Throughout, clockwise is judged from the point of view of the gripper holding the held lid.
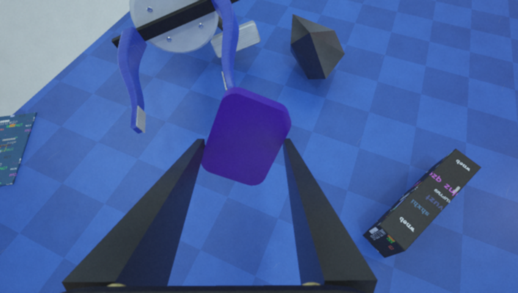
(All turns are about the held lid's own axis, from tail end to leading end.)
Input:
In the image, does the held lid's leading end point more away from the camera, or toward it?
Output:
away
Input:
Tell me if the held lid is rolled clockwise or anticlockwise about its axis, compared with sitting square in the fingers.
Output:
clockwise
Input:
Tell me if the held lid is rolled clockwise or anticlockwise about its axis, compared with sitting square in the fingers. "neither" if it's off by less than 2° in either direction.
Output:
clockwise
